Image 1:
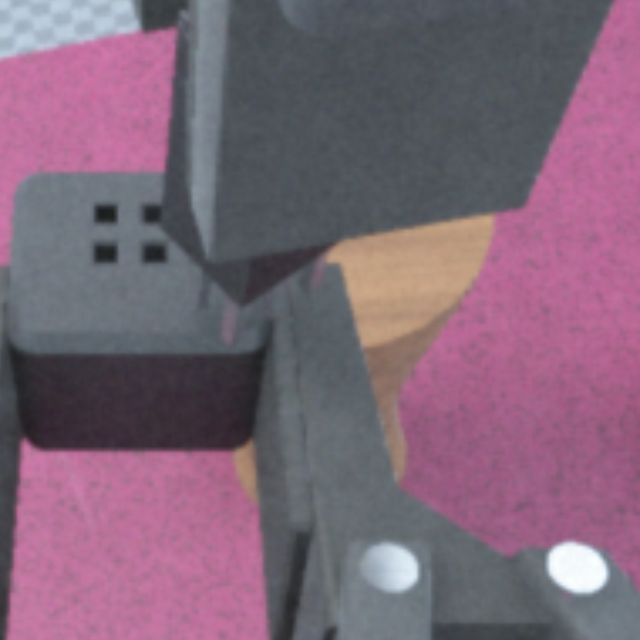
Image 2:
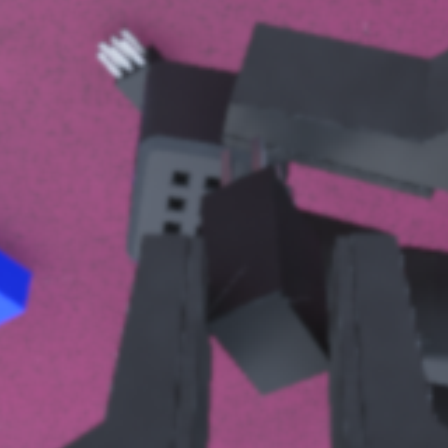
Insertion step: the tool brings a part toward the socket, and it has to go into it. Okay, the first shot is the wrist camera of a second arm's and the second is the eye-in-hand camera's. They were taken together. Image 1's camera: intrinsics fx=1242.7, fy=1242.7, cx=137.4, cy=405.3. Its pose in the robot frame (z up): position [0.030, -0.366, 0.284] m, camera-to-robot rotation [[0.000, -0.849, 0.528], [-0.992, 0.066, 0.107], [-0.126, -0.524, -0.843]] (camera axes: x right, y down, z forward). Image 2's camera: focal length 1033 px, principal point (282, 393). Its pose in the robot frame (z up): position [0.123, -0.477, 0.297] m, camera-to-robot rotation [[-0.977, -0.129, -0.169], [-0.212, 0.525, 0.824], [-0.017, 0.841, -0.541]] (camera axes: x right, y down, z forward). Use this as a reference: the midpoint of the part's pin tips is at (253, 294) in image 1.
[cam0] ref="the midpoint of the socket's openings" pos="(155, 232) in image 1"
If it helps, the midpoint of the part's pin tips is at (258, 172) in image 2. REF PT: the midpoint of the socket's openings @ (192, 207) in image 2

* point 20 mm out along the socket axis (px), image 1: (158, 89)
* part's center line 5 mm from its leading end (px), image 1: (259, 264)
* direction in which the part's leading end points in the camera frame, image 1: [-0.04, 0.49, 0.87]
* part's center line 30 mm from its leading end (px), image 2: (268, 310)
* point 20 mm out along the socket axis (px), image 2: (188, 297)
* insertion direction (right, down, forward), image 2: [-0.03, -0.77, 0.64]
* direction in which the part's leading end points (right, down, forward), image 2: [-0.06, -0.75, 0.66]
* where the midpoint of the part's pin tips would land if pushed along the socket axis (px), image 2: (258, 167)
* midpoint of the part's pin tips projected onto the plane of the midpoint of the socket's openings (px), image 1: (252, 300)

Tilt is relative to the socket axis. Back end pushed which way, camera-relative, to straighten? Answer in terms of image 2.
Away from the camera.

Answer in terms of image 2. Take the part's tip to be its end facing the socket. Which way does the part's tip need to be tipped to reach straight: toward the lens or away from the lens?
Toward the lens, by 2°.

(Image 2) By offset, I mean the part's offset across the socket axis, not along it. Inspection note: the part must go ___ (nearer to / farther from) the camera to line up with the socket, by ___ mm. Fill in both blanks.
Farther from, 8.1 mm

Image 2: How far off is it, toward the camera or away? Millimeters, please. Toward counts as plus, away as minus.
+8.1 mm

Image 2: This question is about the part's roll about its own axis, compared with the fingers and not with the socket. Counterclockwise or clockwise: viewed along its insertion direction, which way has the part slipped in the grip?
It has slipped counterclockwise in the grip.

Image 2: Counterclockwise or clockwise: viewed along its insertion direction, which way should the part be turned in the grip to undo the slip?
It should be turned clockwise in the grip.

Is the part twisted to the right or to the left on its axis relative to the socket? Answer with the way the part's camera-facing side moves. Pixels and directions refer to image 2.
left

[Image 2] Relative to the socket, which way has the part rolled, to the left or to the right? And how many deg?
left, 39°

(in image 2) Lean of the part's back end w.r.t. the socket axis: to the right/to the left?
right

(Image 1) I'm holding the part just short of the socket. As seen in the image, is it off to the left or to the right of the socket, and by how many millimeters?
To the right, 10.3 mm

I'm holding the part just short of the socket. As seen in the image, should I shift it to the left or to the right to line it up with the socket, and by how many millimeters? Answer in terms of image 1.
To the left, 10.3 mm
